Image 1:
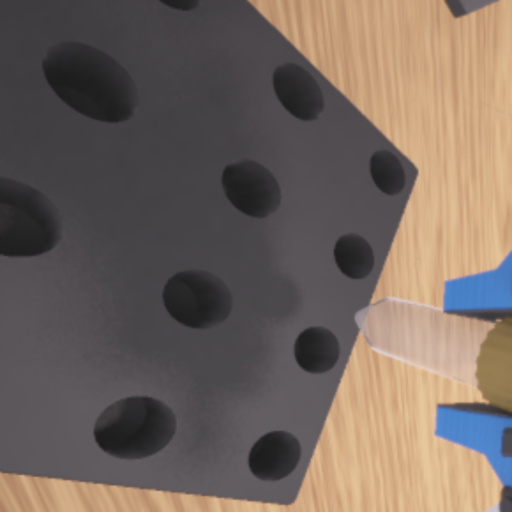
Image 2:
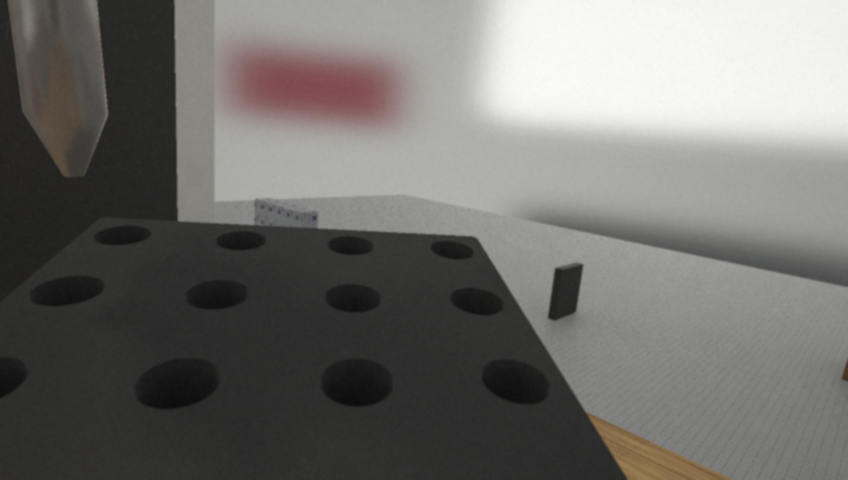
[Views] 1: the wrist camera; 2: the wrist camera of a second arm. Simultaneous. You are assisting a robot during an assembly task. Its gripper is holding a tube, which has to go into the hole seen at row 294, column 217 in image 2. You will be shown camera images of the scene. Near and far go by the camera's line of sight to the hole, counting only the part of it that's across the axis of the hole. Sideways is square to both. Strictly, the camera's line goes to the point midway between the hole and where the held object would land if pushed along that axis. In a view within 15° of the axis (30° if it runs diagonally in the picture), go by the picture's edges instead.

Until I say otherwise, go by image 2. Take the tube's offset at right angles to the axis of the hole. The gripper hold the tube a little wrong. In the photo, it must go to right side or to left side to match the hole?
Right side
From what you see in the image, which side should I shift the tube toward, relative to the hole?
The right
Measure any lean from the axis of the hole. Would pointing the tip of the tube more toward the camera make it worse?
Yes
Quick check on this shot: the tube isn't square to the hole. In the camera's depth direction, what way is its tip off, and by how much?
Toward the camera, 10°
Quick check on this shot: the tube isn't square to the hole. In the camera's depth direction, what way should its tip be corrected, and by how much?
Away from the camera, 10°
